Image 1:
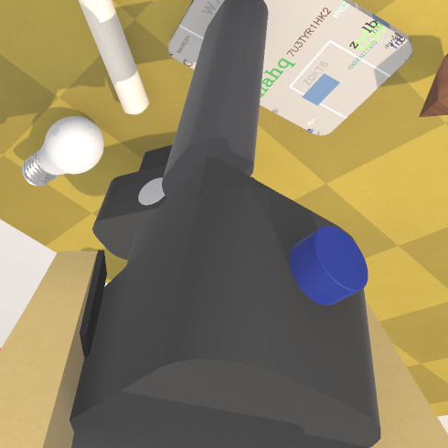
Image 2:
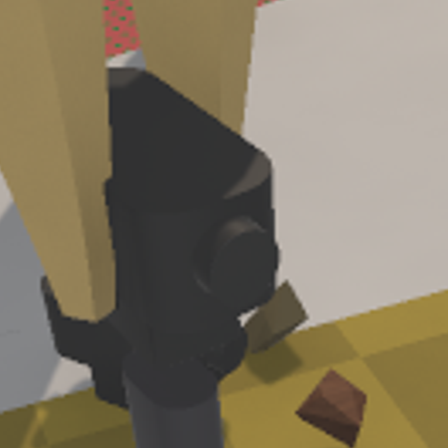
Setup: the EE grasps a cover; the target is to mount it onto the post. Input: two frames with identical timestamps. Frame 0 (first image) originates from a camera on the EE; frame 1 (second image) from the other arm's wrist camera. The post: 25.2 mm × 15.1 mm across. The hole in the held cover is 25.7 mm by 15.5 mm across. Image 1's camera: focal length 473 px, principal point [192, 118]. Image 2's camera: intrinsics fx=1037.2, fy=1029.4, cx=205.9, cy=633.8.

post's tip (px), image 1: [205, 177]
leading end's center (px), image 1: [211, 218]
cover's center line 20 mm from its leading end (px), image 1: [195, 315]
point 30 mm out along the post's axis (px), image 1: [180, 308]
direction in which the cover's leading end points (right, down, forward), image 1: [0.17, -0.64, 0.75]
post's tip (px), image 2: [169, 374]
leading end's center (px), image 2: [165, 320]
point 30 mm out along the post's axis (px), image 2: [150, 244]
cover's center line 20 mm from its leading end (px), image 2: [153, 229]
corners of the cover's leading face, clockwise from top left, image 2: [91, 303], [173, 271], [244, 337], [157, 373]
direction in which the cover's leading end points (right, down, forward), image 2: [0.09, 0.63, 0.77]
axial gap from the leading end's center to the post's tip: 1.14 cm
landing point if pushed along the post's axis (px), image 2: [171, 366]
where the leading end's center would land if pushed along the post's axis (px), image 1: [218, 176]
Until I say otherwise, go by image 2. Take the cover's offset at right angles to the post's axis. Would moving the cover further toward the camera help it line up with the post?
Yes
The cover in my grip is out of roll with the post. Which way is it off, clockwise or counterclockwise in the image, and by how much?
Clockwise, by 3°.
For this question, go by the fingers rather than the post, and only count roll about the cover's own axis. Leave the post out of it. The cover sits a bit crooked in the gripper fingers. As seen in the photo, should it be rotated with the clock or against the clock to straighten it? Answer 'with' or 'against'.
against
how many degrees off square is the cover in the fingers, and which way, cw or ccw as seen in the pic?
30° cw
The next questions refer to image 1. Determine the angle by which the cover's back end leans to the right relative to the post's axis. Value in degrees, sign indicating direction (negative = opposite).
0
